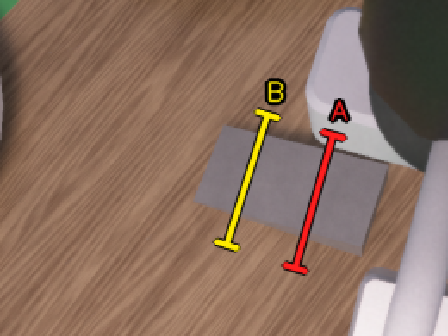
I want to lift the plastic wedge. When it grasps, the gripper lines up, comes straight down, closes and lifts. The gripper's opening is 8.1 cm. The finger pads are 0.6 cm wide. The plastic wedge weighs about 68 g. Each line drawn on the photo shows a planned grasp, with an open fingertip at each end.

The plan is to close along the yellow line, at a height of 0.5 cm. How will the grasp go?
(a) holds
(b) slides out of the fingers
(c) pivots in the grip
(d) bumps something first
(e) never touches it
a
